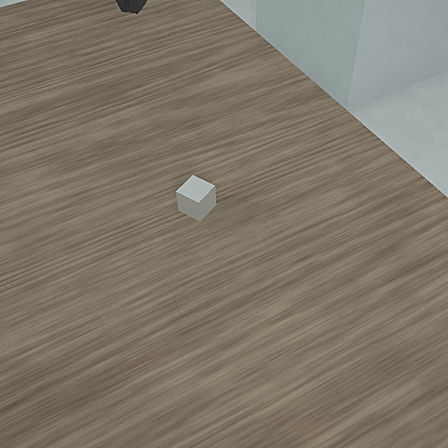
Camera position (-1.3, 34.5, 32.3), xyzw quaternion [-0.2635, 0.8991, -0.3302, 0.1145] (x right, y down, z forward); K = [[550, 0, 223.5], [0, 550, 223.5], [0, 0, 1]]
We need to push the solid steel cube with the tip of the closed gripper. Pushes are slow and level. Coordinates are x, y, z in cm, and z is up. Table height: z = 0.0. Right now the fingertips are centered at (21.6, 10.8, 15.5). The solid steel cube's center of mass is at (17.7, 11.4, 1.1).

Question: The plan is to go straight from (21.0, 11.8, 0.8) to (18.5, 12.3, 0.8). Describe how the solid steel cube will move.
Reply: It slides, and turns counterclockwise by about 20° (seen from above).
